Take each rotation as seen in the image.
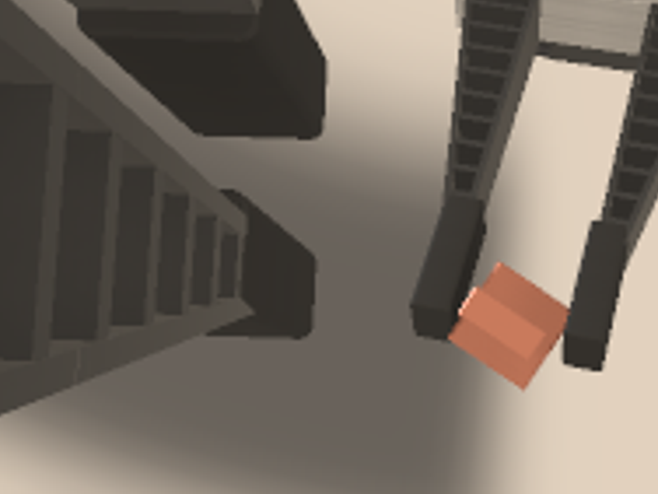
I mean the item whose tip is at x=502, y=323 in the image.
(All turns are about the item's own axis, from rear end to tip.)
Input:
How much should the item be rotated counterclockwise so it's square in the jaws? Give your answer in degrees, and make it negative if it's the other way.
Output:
23

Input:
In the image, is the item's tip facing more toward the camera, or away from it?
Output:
Toward

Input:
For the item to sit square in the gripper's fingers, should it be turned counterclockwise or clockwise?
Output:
Counterclockwise
